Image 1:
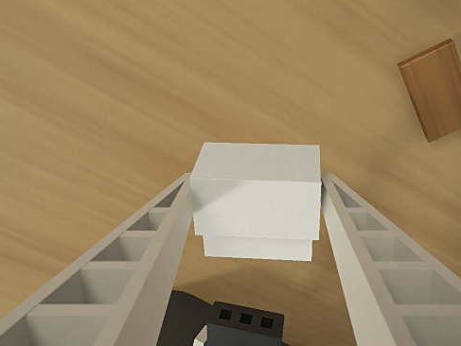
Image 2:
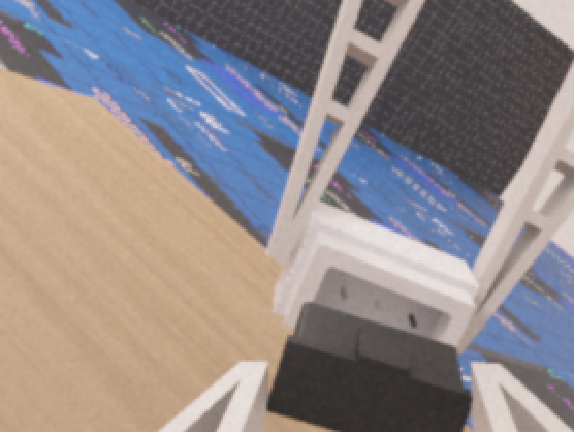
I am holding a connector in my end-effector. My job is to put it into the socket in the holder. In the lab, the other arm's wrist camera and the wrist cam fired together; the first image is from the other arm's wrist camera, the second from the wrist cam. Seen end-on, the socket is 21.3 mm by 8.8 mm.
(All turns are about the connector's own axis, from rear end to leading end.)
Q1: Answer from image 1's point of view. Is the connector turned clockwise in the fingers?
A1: no

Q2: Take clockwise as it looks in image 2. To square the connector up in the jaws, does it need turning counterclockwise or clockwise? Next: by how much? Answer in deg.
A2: 17° counterclockwise

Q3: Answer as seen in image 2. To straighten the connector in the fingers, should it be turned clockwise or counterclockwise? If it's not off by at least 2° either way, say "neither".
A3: counterclockwise

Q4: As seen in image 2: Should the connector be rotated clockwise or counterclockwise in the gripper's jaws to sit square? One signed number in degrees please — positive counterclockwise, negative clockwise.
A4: 17
